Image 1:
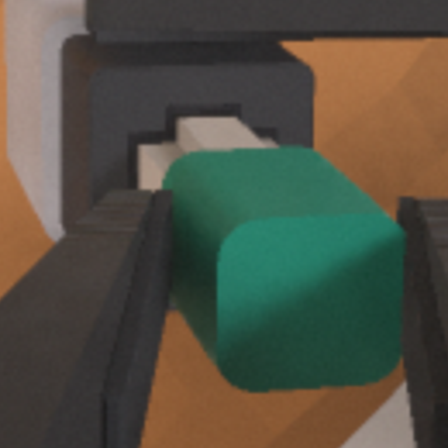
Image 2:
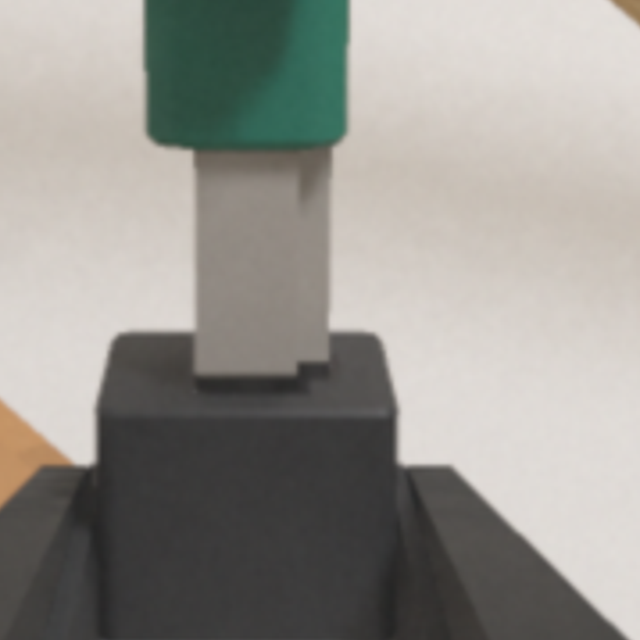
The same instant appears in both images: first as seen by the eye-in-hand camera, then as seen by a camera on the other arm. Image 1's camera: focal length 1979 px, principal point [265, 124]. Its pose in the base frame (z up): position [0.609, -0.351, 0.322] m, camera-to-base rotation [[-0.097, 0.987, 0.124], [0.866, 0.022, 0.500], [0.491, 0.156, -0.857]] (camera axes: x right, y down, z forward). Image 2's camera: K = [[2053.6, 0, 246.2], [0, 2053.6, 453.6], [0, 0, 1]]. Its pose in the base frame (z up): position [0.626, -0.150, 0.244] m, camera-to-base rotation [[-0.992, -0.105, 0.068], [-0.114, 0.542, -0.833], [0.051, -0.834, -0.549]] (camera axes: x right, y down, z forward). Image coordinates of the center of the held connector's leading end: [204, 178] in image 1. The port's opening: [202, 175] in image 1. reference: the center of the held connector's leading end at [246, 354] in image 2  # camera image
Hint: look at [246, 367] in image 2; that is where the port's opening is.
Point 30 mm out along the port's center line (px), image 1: [290, 277]
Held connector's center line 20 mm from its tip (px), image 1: [260, 242]
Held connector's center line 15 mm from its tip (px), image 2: [246, 132]
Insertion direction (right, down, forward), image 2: [0.00, 0.95, 0.31]
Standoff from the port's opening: 0.9 mm
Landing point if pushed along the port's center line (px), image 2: [246, 367]
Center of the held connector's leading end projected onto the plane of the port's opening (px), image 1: [202, 175]
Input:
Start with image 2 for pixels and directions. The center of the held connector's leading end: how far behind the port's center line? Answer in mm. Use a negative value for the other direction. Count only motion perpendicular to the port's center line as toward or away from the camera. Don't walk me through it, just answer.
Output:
0.0
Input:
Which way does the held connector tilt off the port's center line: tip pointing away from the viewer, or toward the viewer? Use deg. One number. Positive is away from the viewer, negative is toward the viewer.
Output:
0
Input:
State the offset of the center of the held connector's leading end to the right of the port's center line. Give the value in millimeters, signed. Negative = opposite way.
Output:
0.0
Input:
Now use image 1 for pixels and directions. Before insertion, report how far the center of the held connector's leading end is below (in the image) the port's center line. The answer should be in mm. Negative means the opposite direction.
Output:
0.0
